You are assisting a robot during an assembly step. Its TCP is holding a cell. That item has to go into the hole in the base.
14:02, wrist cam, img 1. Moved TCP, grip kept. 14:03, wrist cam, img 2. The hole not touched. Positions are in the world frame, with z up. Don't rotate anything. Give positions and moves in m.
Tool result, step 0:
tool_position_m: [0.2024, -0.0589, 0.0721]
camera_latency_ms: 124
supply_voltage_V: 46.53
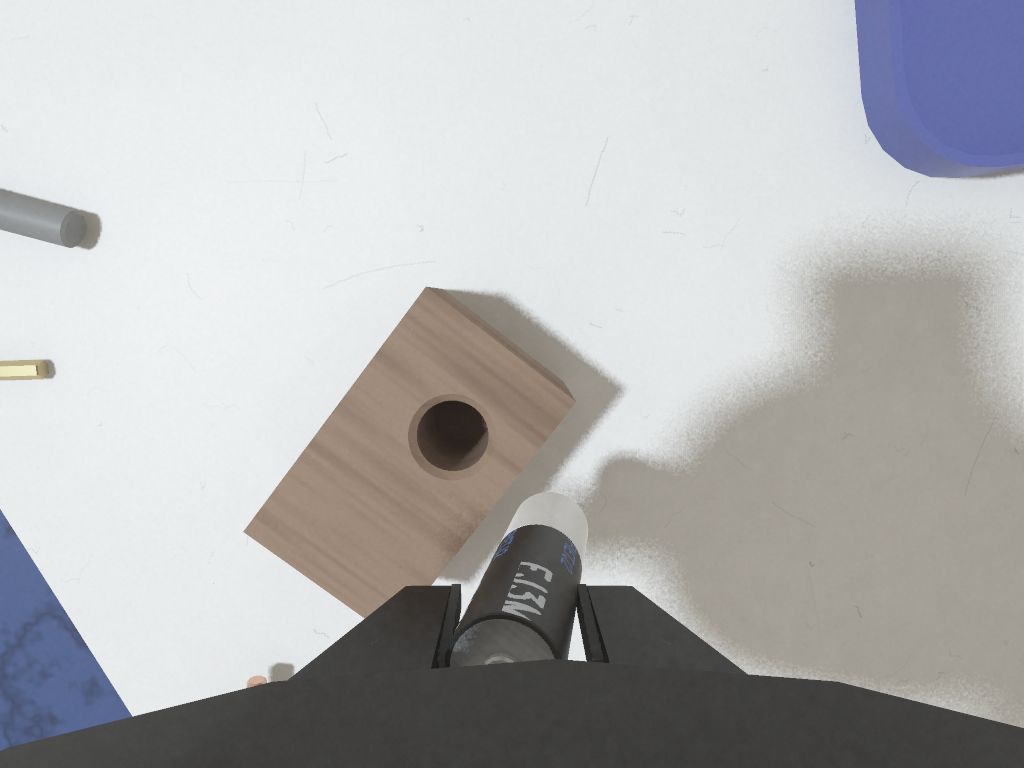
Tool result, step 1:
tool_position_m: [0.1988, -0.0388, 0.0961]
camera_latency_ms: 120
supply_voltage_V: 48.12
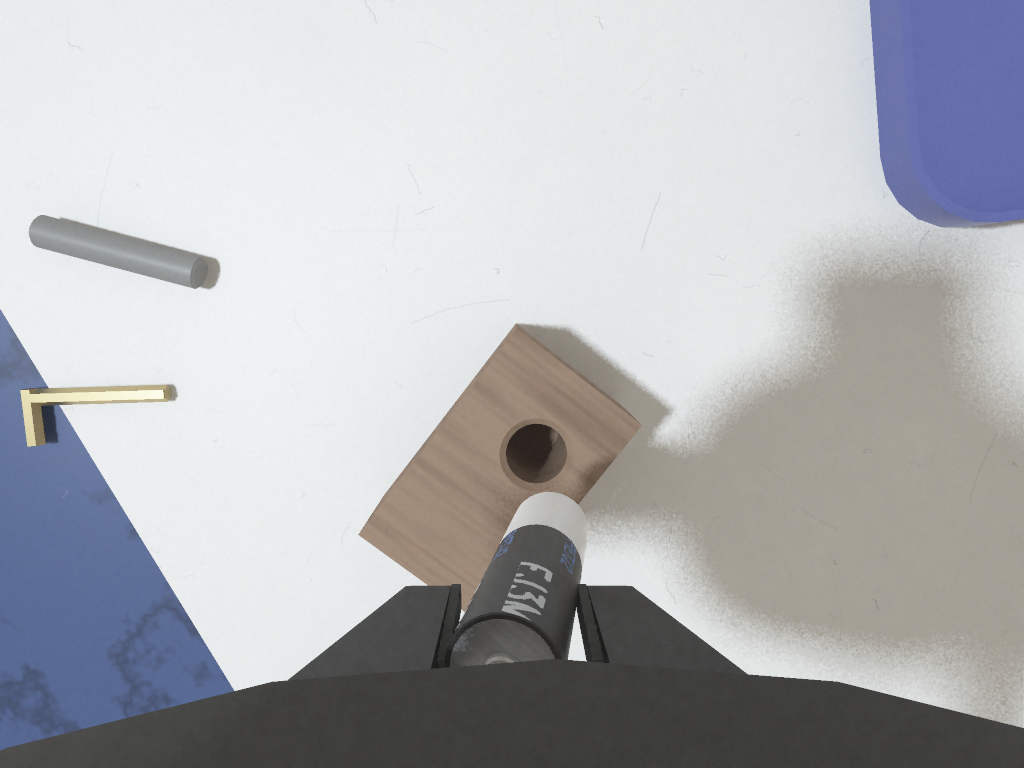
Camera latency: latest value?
120 ms

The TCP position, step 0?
[0.2024, -0.0589, 0.0721]
